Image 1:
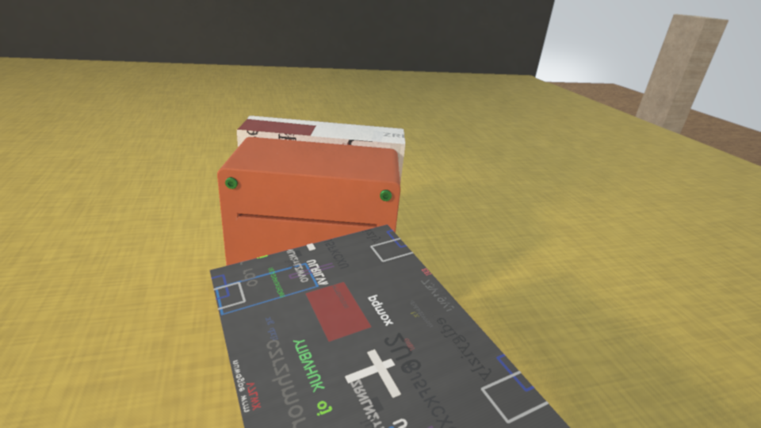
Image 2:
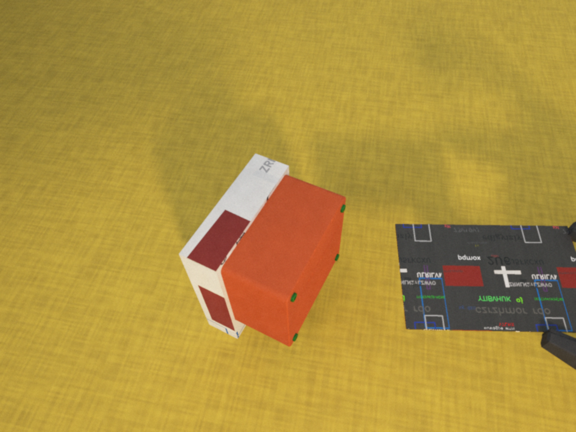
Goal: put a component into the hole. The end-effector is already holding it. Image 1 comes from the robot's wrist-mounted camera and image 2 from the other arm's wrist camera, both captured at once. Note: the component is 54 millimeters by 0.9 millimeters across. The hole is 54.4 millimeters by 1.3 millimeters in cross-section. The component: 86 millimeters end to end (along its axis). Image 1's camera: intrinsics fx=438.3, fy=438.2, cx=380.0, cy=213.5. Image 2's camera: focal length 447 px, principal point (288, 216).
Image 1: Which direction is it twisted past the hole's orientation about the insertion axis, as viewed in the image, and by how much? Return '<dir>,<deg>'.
counterclockwise,5.6
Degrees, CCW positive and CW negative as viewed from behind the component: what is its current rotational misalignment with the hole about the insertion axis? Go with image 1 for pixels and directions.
5.6°
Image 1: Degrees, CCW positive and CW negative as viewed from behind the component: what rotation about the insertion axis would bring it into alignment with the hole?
-5.6°
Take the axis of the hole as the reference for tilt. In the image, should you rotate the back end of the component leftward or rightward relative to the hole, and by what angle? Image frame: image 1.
Leftward, 25.0°
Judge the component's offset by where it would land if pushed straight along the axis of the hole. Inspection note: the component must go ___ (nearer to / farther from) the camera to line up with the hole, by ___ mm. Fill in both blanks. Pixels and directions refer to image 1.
Farther from, 16 mm
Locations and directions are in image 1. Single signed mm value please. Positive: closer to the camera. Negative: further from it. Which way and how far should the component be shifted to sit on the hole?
-16
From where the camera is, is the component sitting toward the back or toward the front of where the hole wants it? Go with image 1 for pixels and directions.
front
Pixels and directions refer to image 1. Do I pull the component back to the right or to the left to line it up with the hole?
left
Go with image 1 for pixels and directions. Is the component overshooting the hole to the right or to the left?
right
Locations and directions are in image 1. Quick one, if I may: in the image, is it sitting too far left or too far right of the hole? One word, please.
right
